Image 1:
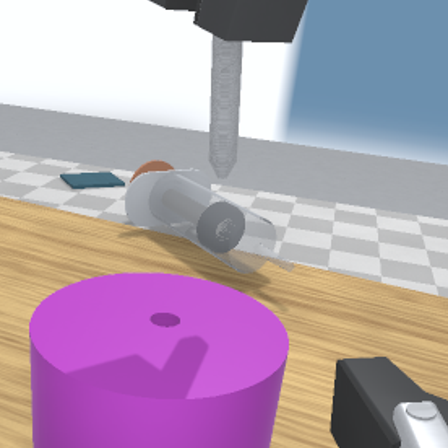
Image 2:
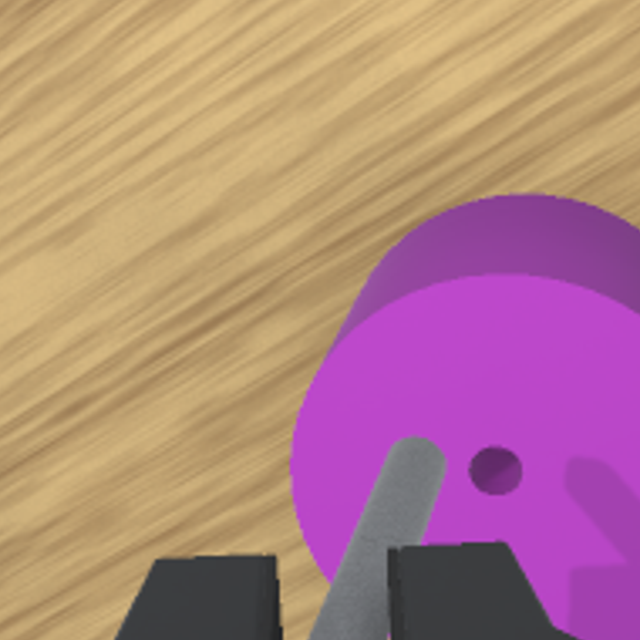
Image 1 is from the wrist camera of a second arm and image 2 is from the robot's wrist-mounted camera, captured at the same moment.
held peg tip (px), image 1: (222, 177)
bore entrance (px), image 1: (165, 319)
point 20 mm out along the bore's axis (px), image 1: (172, 234)
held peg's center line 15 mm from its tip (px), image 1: (225, 105)
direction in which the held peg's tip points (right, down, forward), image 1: [0.00, 0.89, 0.46]
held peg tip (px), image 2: (423, 447)
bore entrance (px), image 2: (495, 471)
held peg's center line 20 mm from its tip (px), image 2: (384, 546)
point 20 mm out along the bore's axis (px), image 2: (481, 545)
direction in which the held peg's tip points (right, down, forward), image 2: [0.18, -0.45, 0.87]
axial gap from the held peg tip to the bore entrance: 29 mm
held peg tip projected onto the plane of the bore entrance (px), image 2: (452, 350)
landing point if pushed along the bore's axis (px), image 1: (208, 296)
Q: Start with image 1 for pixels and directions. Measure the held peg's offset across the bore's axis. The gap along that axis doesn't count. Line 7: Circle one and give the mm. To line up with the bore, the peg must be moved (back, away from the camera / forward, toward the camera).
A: Forward, toward the camera, 14 mm
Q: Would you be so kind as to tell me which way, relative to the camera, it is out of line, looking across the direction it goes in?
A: Away from the camera
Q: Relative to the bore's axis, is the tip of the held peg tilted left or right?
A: right
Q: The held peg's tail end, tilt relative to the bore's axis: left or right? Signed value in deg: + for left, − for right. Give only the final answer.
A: 5
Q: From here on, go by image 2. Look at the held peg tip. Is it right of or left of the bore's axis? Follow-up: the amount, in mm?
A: left, 9 mm
